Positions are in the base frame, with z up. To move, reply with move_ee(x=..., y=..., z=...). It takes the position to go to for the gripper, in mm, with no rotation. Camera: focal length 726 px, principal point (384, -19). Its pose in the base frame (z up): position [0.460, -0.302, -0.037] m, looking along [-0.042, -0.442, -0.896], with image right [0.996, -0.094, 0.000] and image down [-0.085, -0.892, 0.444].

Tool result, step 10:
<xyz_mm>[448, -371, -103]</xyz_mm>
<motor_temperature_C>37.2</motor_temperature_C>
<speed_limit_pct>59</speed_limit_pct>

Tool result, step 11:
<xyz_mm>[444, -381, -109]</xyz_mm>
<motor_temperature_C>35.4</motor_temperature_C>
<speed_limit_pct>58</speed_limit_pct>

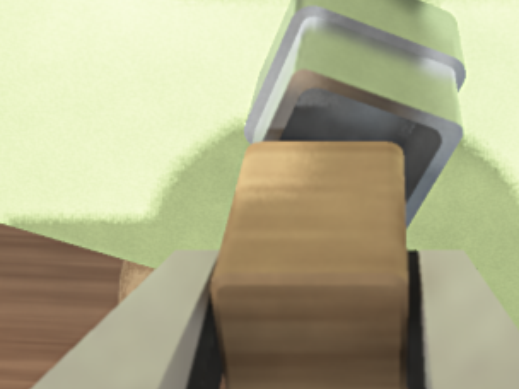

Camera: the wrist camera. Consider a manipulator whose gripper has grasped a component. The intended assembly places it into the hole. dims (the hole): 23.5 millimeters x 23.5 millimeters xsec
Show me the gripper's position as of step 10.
[448, -371, -103]

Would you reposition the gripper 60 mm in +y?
move_ee(x=444, y=-321, z=-109)
